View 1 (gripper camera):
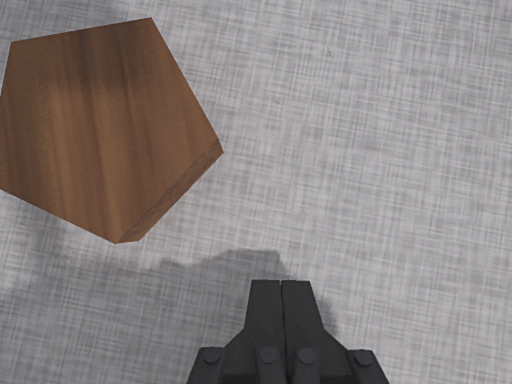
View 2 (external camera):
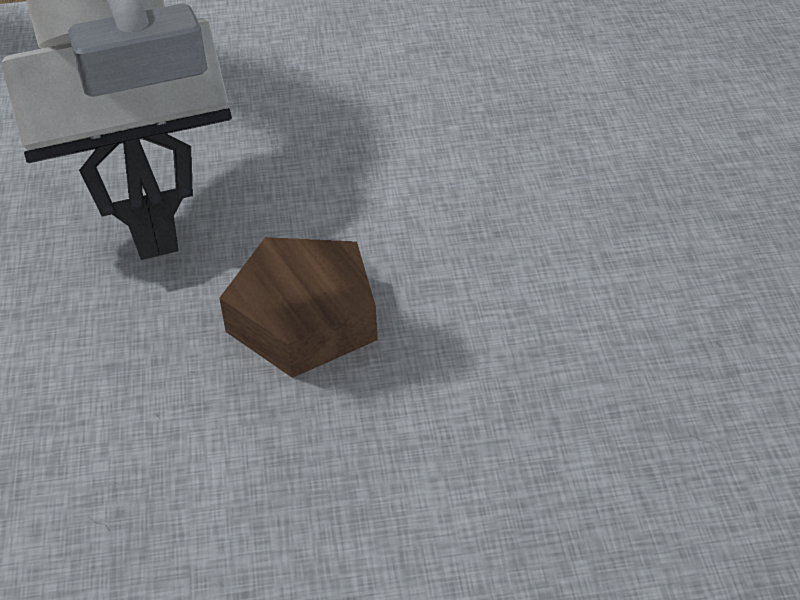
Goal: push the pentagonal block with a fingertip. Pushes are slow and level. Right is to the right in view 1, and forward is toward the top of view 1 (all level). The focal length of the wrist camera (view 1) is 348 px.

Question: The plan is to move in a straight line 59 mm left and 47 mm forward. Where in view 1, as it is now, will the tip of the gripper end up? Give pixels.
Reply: (118, 164)

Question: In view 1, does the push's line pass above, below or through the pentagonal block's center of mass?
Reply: Below it

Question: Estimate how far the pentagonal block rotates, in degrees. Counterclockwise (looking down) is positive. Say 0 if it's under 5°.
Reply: -17
